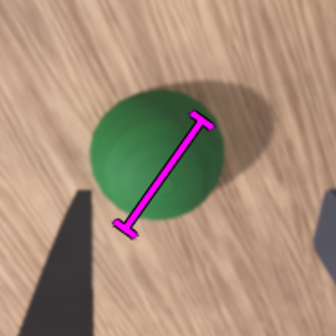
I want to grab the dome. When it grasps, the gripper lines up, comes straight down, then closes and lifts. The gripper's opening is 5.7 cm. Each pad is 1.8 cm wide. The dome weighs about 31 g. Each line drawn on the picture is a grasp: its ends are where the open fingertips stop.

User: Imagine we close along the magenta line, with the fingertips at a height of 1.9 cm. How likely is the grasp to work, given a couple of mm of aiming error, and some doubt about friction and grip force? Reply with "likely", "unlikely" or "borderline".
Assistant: unlikely
